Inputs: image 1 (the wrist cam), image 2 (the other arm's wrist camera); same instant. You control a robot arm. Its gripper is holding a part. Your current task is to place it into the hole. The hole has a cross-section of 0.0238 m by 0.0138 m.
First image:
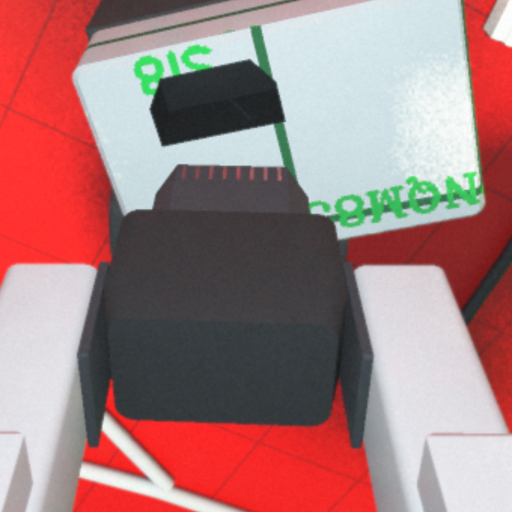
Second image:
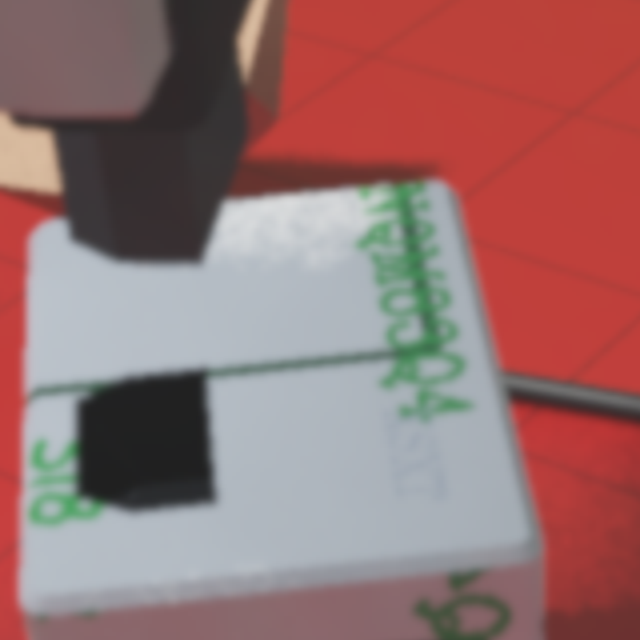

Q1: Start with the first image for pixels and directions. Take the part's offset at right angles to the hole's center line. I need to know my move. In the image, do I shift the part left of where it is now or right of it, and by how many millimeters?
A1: Left of it, 3.7 mm

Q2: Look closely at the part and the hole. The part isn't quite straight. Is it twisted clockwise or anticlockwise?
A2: clockwise

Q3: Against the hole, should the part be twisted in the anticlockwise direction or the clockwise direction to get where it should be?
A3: anticlockwise

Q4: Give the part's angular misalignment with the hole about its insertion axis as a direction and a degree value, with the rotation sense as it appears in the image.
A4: clockwise 14 deg

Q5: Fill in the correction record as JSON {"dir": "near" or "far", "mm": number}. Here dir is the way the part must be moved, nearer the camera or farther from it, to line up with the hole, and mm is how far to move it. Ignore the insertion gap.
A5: {"dir": "near", "mm": 3.8}
